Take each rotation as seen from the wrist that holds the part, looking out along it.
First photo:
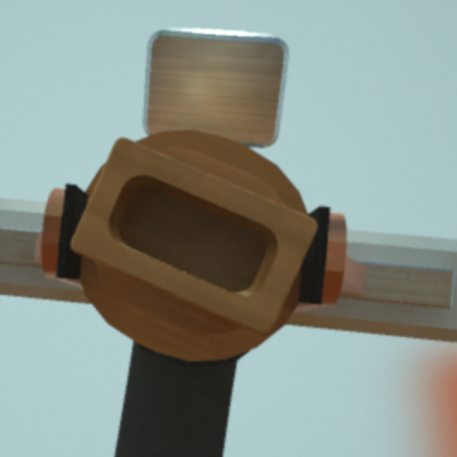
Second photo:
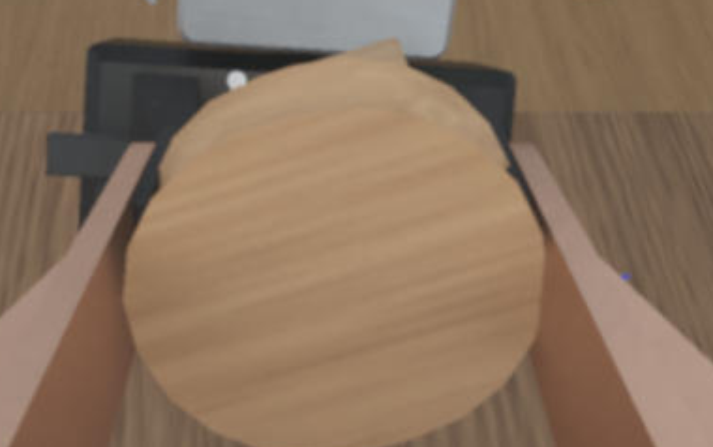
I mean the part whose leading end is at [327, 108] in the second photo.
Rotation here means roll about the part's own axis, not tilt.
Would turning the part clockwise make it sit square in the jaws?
yes
